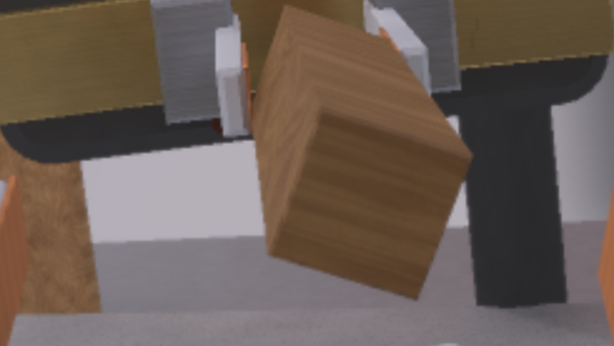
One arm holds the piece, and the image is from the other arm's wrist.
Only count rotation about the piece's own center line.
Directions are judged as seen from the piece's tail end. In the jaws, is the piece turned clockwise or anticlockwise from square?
Anticlockwise

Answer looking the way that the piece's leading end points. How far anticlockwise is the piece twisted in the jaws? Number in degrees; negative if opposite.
24.9

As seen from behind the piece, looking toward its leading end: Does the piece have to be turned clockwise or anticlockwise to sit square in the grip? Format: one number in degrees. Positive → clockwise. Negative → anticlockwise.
24.9

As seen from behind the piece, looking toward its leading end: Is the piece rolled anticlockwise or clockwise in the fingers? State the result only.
Anticlockwise
